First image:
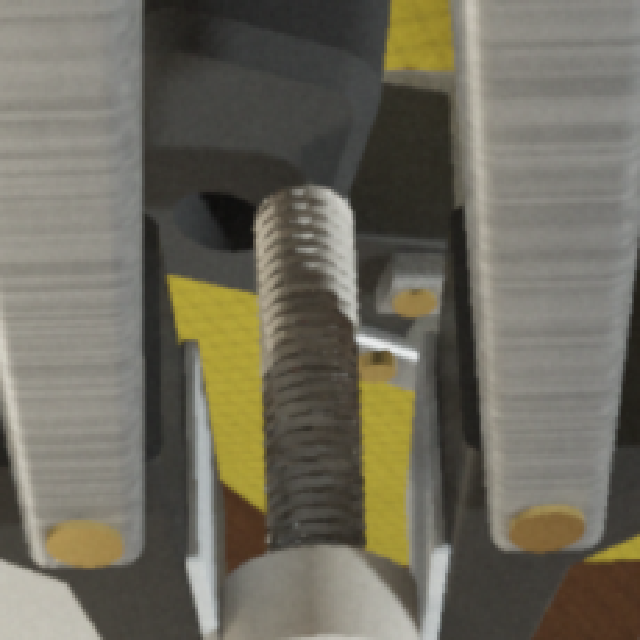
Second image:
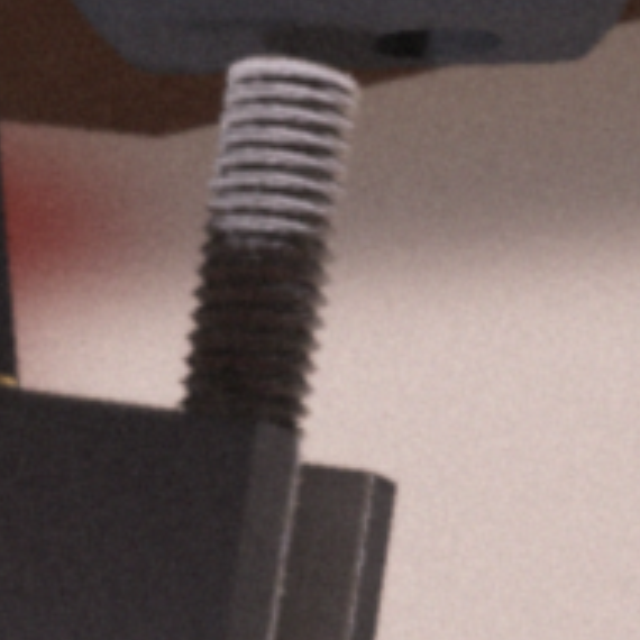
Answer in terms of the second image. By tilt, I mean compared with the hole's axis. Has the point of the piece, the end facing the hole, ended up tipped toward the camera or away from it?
Away from it
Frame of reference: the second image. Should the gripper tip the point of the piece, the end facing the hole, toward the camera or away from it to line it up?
Toward the camera
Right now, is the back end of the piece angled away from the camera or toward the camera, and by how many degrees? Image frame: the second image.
Toward the camera, 6.4 degrees
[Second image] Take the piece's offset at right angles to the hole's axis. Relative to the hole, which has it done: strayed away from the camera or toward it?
toward
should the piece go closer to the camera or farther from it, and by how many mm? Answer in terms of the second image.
farther from the camera, 5.8 mm
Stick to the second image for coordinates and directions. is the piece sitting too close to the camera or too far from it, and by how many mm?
too close to the camera, 5.8 mm
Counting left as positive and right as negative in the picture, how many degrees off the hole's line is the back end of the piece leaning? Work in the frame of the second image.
9.6°
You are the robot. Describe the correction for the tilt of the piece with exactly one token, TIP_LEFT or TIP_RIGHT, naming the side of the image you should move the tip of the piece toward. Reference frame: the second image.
TIP_LEFT
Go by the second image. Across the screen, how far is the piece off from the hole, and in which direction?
8.3 mm to the left
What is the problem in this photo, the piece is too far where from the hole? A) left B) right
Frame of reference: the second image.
A
